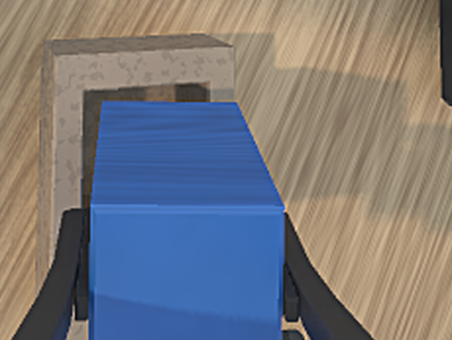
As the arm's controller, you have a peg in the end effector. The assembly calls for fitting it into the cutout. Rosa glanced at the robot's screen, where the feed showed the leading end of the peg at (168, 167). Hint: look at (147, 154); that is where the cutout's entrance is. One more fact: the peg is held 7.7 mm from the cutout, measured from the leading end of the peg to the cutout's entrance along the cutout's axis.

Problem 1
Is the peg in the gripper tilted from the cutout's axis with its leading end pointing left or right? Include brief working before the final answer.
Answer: Leading end at (168, 167)
30 mm back along its center line: (177, 240)
If it were straight, that would be at (218, 221)
The difference has a component of 38.3 px left
At about 4.45 px/mm, that's 38.3 / 4.45 = 8.6 mm
Its rear end leans asin(8.6 / 30) = 17° that way, so its leading end points right
=> right
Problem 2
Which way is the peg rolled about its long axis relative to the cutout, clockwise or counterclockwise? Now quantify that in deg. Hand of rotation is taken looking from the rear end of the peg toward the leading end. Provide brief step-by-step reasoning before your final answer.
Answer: Across its leading end, its midline runs from (105, 166) to (231, 167)
Matched to the cutout, that would run from (105, 165) to (231, 168)
So it's rolled about 1° counterclockwise
=> counterclockwise, 1°
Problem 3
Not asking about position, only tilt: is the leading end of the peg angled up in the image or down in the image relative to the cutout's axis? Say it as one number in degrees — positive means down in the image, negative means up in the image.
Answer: -6
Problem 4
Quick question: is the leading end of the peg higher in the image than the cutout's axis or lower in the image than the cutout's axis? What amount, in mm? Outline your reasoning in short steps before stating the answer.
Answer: Leading end at (168, 167), cutout at (147, 154)
Gap along the axis ≈ 7.7 mm
Pushed straight in, it lands at (158, 156)
Its miss has a component of 2.6 px down in the image
Scale that way ≈ 3.85 px/mm
Offset = 2.6 / 3.85 = 0.7 mm
=> lower, 0.7 mm
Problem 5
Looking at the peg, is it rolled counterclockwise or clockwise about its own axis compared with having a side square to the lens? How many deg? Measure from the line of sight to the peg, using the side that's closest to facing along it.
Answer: clockwise, 8°
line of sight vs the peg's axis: 27°
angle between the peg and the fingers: 0°
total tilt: 18°
